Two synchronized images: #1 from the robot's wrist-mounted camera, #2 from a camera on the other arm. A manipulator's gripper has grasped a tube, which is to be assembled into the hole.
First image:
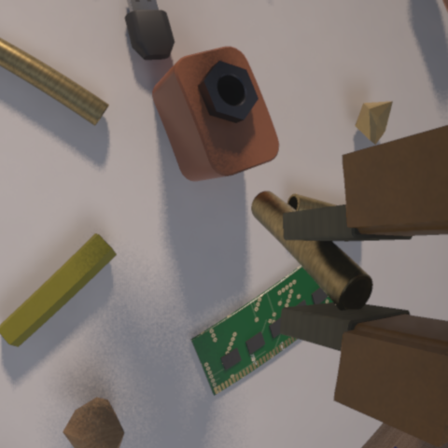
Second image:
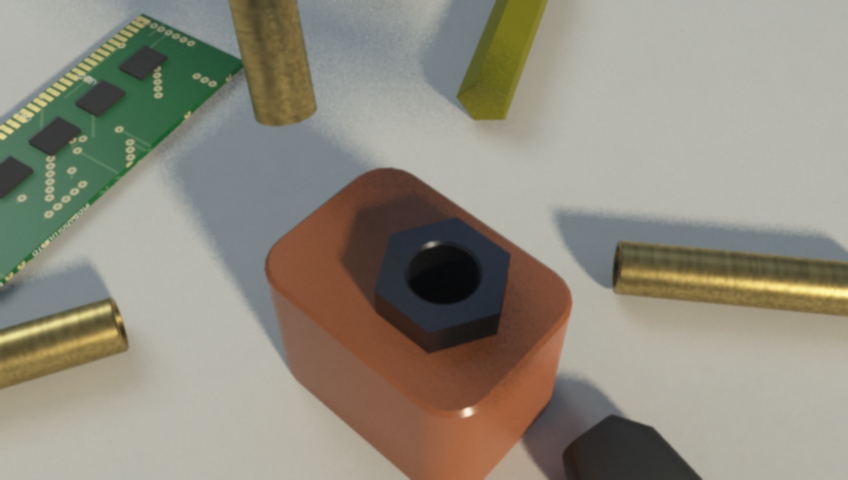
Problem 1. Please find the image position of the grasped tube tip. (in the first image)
x=264, y=205
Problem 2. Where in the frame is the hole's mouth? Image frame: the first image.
x=232, y=89
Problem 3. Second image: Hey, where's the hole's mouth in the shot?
x=443, y=272
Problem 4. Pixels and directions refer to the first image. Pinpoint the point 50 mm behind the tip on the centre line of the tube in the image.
x=348, y=286
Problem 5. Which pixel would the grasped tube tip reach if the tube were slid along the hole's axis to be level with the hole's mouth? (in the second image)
x=288, y=127
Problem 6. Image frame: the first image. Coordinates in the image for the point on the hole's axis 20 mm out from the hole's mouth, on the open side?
x=261, y=71
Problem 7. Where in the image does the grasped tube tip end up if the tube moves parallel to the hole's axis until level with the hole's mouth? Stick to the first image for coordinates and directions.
x=259, y=205
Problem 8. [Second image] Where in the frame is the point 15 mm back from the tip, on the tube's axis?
x=268, y=26
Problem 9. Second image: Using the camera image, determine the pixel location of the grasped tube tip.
x=286, y=112
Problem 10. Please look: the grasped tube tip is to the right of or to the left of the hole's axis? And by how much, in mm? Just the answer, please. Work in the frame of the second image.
Left, 22.6 mm
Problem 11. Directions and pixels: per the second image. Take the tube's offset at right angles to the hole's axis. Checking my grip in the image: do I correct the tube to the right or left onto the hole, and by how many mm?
Right, 22.6 mm
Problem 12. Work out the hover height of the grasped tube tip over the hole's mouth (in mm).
3.5 mm
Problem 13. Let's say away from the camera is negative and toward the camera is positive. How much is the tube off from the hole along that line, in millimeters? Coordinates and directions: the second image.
-32.9 mm
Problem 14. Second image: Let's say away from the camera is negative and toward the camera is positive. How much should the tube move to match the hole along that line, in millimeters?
+32.9 mm
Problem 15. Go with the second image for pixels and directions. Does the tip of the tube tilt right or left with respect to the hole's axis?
Right
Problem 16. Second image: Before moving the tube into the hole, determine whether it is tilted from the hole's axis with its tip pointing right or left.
Right
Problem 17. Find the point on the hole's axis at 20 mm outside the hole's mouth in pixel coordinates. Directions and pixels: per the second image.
x=445, y=186
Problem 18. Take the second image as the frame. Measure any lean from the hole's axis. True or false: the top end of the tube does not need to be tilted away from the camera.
True
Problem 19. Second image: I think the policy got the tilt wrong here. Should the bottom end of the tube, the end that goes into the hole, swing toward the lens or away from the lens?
away
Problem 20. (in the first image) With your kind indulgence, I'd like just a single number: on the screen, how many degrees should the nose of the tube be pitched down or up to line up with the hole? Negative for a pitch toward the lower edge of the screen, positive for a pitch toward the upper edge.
-19°
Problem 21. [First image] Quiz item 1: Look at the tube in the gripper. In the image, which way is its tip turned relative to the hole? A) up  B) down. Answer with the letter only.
A
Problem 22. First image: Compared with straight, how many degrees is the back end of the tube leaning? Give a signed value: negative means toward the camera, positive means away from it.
-10°
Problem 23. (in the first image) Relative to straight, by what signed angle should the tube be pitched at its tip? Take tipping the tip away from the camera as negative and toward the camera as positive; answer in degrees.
+10°
